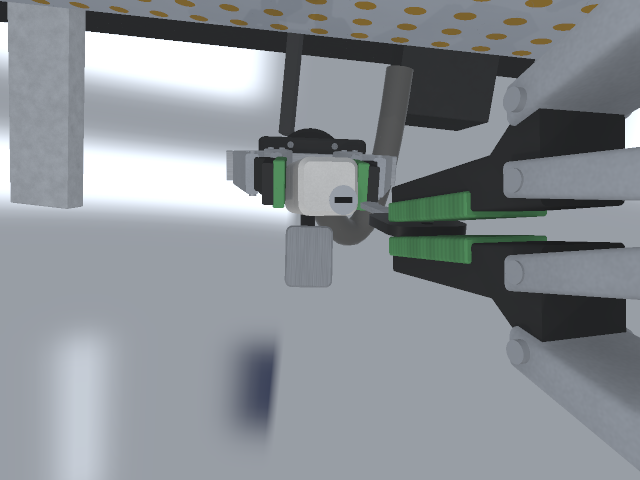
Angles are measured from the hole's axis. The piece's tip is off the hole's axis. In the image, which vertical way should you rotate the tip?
Down
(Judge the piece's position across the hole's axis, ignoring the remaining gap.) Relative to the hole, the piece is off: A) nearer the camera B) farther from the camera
B
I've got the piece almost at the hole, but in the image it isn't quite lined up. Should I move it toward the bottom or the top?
top
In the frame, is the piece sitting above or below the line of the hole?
Below
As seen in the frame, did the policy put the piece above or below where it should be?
Below
